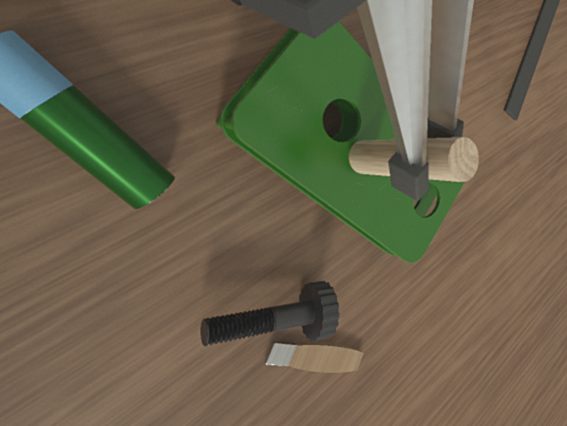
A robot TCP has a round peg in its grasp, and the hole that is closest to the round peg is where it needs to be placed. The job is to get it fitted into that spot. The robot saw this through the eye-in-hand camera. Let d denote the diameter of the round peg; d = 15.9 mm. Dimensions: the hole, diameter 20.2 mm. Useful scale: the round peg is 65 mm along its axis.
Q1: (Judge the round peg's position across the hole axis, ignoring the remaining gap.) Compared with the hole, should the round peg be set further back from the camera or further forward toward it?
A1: Further forward
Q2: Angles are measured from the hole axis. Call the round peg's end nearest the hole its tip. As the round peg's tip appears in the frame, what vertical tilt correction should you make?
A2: Tip tilted up
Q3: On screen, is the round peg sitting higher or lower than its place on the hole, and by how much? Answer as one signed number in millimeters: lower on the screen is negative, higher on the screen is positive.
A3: -16.1 mm
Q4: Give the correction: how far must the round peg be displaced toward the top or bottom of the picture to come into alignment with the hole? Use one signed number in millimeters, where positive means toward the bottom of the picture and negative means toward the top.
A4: -16.1 mm
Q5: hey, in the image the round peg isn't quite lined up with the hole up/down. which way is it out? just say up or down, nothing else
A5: down
